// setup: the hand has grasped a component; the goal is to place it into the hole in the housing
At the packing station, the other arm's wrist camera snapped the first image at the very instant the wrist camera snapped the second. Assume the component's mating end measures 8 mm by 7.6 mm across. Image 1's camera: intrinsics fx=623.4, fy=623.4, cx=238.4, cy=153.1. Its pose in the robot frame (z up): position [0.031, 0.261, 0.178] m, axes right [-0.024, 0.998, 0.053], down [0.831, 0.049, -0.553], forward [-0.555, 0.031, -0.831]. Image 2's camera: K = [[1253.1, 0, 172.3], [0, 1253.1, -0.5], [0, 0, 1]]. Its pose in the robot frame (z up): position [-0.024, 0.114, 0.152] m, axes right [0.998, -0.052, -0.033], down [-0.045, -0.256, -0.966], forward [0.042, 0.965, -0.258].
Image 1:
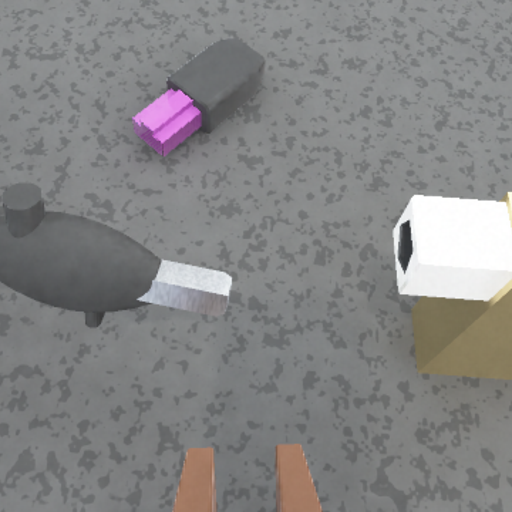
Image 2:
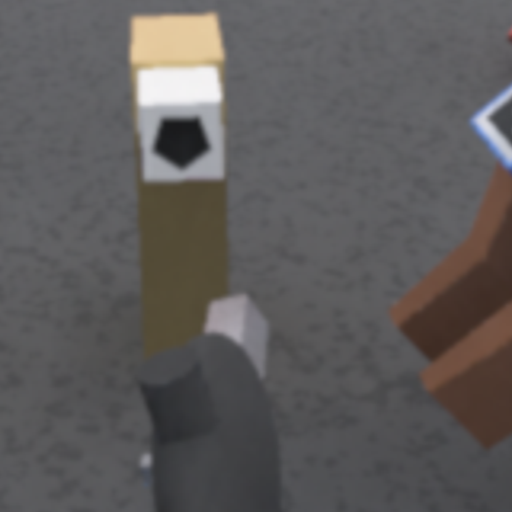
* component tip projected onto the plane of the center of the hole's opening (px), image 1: (387, 308)
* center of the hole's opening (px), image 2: (181, 141)

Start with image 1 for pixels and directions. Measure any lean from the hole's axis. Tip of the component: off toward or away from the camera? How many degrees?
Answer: Toward, 3°

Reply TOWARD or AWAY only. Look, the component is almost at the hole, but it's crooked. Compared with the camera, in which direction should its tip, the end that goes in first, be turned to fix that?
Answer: AWAY
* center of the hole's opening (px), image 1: (404, 245)
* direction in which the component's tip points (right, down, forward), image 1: [0.98, 0.19, -0.07]
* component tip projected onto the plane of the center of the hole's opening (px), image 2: (224, 221)
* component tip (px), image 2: (236, 315)

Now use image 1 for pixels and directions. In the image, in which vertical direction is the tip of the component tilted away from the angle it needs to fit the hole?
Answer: Down

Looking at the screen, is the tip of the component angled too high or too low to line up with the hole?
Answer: Too low
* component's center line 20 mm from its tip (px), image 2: (225, 402)
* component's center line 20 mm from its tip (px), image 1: (123, 274)

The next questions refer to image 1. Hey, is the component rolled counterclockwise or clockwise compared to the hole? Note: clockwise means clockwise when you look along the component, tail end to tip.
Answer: counterclockwise
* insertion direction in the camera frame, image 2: [-0.02, -0.26, 0.97]

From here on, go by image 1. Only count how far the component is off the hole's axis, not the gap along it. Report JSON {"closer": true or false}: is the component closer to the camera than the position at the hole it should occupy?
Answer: {"closer": false}

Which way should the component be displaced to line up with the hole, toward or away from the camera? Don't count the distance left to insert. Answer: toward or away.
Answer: toward

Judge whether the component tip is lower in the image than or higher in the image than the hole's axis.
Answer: lower

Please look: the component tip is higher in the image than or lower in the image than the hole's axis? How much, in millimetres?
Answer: 11.2 mm lower
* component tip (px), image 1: (228, 296)
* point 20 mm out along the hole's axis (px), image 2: (184, 194)
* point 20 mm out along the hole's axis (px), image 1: (288, 236)
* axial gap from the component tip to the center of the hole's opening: 29.3 mm
